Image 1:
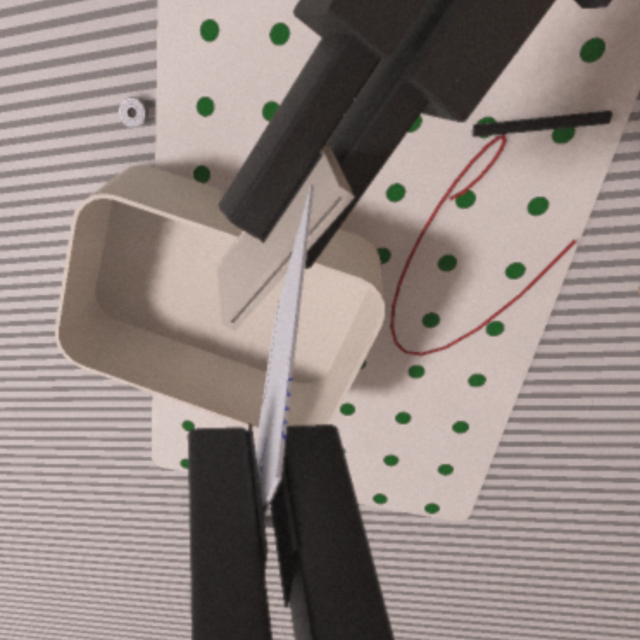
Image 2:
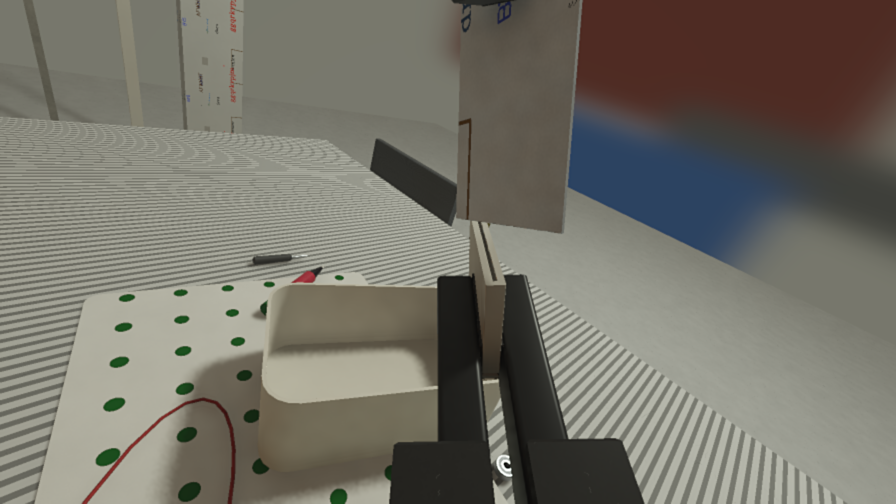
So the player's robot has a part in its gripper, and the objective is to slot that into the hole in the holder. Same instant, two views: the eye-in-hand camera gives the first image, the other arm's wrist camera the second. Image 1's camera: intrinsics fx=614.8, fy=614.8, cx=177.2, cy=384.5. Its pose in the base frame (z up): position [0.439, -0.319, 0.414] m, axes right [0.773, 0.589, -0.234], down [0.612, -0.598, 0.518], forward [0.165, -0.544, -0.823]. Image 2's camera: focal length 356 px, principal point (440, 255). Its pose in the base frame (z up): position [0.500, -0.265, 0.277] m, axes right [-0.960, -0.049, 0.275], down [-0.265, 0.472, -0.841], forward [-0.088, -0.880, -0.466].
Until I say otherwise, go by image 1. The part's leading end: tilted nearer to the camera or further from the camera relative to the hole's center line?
nearer
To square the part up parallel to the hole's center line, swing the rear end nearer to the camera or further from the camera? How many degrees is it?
10 degrees nearer
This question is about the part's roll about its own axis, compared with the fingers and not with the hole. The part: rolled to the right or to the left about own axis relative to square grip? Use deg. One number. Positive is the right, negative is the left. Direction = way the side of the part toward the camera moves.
5
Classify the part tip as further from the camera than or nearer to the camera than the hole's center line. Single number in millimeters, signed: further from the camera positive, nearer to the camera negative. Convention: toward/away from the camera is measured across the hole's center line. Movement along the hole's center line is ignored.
-7.5
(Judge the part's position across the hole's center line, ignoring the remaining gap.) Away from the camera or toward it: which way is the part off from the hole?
toward
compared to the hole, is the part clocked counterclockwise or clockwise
counterclockwise
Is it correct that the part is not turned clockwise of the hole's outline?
Yes
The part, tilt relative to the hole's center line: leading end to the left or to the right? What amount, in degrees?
15 degrees right
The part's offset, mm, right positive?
3.3 mm
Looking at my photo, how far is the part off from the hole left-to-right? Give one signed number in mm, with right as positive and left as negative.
+3.3 mm
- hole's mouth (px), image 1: (282, 265)
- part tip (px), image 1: (292, 258)
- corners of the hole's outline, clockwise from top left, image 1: (337, 199), (340, 201), (235, 321), (232, 320)
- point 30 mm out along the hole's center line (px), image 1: (296, 321)
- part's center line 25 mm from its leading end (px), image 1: (283, 321)
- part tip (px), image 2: (499, 224)
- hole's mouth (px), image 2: (484, 241)
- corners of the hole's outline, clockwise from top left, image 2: (476, 214), (479, 214), (496, 278), (492, 279)
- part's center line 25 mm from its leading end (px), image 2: (503, 147)
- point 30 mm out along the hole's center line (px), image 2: (488, 158)
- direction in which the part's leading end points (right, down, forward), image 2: [-0.02, 0.98, 0.18]
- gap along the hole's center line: 9.5 mm
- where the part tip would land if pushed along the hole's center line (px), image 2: (498, 249)
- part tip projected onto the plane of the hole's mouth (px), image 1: (287, 242)
